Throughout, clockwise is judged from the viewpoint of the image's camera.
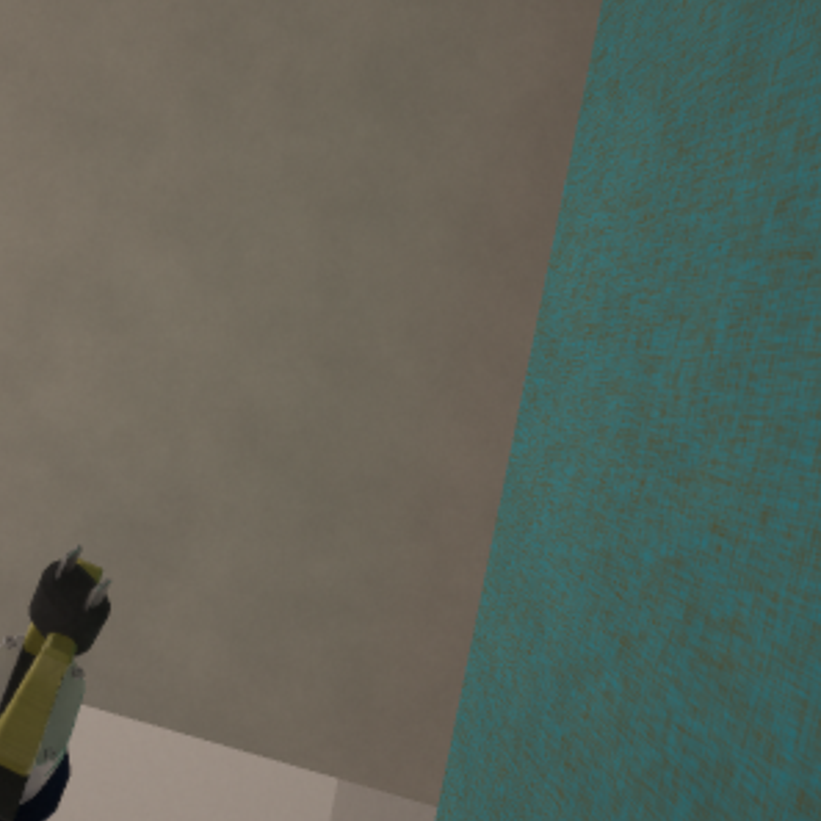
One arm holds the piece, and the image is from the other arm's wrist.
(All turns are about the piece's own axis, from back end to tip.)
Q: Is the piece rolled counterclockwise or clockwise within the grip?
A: Clockwise
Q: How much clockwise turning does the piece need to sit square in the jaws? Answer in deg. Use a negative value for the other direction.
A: -30
